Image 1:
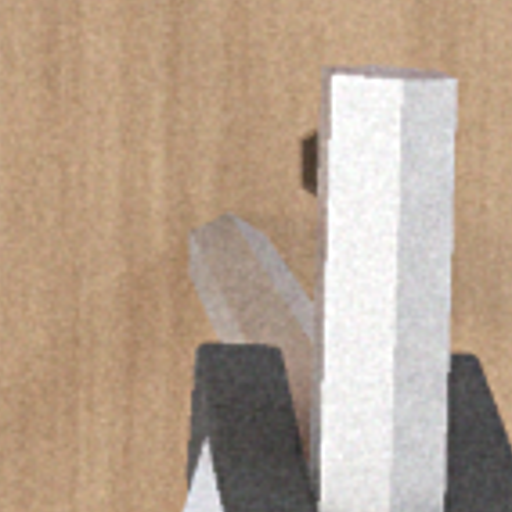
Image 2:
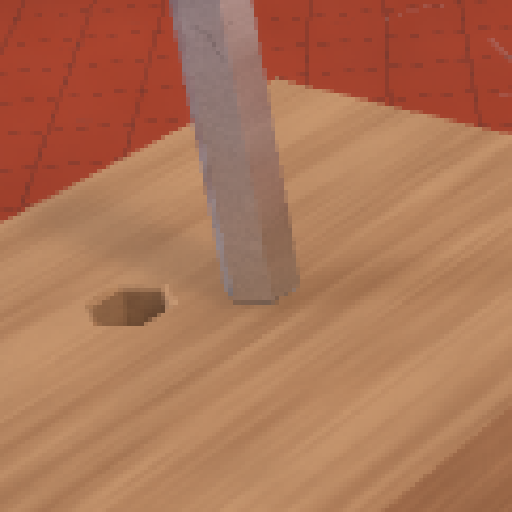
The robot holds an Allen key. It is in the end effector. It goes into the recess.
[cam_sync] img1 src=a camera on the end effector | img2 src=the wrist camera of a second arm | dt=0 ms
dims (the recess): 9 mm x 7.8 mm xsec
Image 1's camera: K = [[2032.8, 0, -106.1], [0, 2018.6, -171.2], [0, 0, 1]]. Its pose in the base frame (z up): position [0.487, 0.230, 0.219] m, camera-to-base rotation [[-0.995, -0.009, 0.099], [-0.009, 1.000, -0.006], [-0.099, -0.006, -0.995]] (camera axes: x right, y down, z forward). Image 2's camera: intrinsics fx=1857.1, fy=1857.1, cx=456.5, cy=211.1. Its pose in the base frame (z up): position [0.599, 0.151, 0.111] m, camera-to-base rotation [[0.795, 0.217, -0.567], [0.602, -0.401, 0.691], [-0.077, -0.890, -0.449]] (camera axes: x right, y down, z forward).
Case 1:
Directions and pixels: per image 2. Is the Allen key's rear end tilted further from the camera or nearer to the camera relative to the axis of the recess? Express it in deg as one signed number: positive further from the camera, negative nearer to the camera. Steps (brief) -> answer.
Tip at (263, 290)
30 mm back along its center line: (214, 21)
If it were straight, that would be at (225, 23)
The difference has a component of 4.4 px further from the camera
At about 3.55 px/mm, that's 4.4 / 3.55 = 1.2 mm
Its rear end leans asin(1.2 / 30) = 2° that way, so its tip points nearer to the camera
Answer: 2
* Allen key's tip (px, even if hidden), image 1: (226, 253)
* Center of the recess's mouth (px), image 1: (342, 166)
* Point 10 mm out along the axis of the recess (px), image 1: (355, 184)
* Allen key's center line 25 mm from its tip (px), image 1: (260, 313)
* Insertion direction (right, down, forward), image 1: [0.10, 0.01, 1.00]
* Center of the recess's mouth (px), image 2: (130, 303)
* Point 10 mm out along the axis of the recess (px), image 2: (115, 219)
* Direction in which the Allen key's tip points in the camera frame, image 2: [0.12, 0.90, 0.42]
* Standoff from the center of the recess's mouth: 0.3 mm
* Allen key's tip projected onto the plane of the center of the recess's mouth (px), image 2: (263, 293)
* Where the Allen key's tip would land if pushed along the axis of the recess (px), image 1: (226, 252)

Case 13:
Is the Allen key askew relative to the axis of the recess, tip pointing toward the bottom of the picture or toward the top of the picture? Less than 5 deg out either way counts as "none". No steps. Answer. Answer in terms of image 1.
none

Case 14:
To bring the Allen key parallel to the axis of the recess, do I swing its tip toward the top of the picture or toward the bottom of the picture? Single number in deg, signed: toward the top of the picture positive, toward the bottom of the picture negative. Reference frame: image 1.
0
